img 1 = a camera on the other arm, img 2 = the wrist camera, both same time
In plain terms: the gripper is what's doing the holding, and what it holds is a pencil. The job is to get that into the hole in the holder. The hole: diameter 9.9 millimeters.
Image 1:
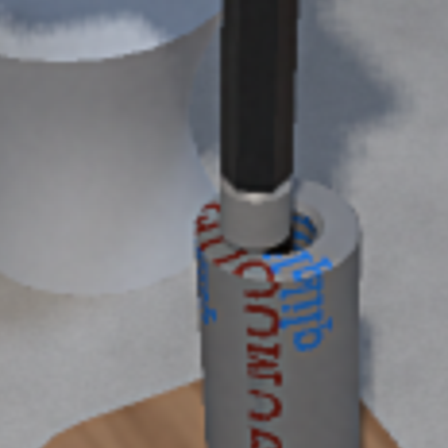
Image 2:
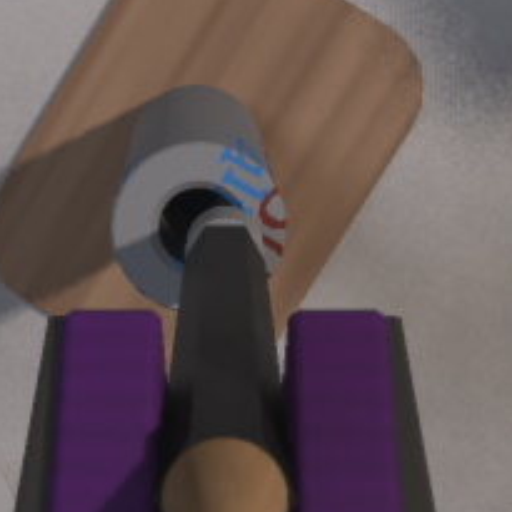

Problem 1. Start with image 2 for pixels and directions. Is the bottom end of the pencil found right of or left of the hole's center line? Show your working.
Leading end at (224, 241), hole at (198, 229)
Gap along the axis ≈ 0.3 mm
Pushed straight in, it lands at (224, 241)
Its miss has a component of 26.1 px right
Scale that way ≈ 8.24 px/mm
Offset = 26.1 / 8.24 = 3.2 mm
=> Right
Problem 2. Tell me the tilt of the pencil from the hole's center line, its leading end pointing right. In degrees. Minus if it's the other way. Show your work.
Leading end at (224, 241)
50 mm back along its center line: (224, 363)
If it were straight, that would be at (240, 383)
The difference has a component of 16.0 px left
At about 11.92 px/mm, that's 16.0 / 11.92 = 1.3 mm
Its rear end leans asin(1.3 / 50) = 1° that way, so its leading end points right
=> 1
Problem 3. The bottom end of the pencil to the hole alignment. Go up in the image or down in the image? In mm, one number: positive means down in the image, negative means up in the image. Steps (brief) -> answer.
Leading end at (224, 241), hole at (198, 229)
Gap along the axis ≈ 0.3 mm
Pushed straight in, it lands at (224, 241)
Its miss has a component of 12.2 px down in the image
Scale that way ≈ 8.05 px/mm
Offset = 12.2 / 8.05 = 1.5 mm
=> -1.5
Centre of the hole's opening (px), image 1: (277, 225)
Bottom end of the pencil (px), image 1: (254, 233)
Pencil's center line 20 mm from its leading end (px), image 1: (257, 105)
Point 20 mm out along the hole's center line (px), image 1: (274, 98)
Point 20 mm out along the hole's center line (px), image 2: (200, 272)
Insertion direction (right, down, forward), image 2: [-0.03, -0.10, 0.99]
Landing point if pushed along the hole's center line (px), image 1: (254, 235)
